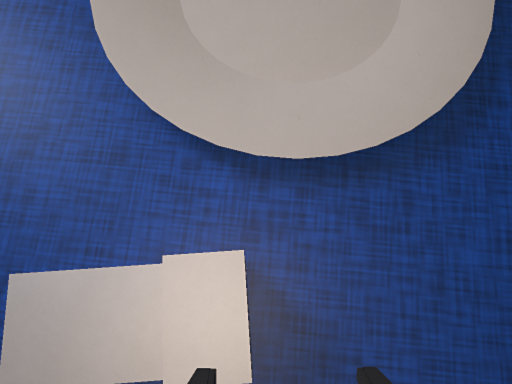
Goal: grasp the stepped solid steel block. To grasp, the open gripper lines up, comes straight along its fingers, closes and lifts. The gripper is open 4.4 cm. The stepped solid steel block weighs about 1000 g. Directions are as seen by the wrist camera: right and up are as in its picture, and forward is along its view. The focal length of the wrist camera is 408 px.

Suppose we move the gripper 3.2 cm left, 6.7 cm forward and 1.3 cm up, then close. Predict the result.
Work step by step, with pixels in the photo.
Open fingertips: (163, 284) and (255, 284)
Their height above the table: 1.8 cm
Way in: clear.
The fingers overlap it by 2.4 cm from their tips.
Width at the pads: 3.6 cm
Once gripped, the pads press on it head-on.
Weight: about 1000 g
Center of mass: (159, 319)
The pads can hold that.
Answer: It's held firmly, and lifts cleanly.

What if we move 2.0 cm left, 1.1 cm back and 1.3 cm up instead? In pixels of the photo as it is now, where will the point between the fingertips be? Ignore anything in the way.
(220, 344)

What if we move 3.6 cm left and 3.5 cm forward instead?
(189, 335)
